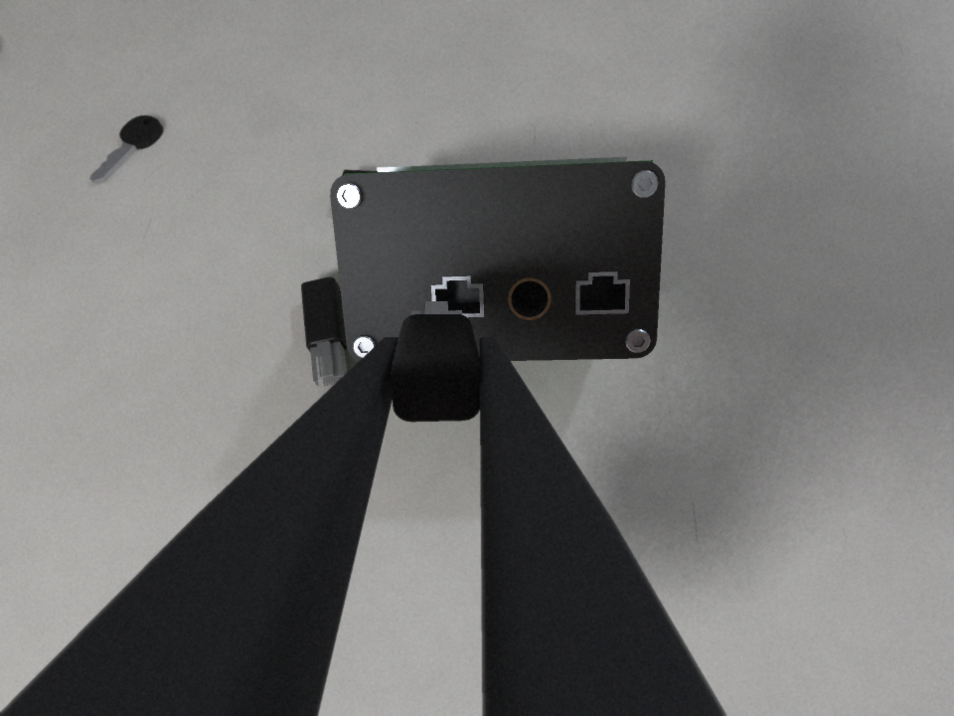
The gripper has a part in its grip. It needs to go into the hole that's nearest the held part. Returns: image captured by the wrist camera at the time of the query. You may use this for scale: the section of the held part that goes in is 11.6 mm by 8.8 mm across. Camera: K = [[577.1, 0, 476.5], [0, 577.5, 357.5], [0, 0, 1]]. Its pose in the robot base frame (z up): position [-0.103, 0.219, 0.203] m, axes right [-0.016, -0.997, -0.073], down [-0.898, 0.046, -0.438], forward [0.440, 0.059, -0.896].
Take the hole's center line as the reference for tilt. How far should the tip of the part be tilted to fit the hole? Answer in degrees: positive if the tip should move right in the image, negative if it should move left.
+7.3°
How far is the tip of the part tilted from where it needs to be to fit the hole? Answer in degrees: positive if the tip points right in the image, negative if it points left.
-7.3°
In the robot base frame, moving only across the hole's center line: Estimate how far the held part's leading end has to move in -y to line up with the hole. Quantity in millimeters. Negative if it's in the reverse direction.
2.3
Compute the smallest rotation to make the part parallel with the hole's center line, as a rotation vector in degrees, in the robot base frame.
[-5, 0, -5]
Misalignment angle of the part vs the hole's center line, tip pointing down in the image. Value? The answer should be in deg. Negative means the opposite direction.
0.6
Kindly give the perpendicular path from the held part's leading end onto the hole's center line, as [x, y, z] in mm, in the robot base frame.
[-0.1, -2.3, 0.0]
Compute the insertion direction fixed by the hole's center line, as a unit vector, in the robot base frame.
[0.68, -0.02, -0.73]
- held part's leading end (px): [437, 324]
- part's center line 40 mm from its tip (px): [436, 379]
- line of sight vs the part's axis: 13.3 degrees
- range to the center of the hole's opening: 16.1 cm
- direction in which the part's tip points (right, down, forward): [-0.07, -0.29, 0.96]
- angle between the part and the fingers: 8.7 degrees
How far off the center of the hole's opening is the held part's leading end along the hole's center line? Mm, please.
Unclear from nearly end-on: probably 21 to 38 mm. A look from the side would help.
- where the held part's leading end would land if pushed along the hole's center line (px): [449, 301]
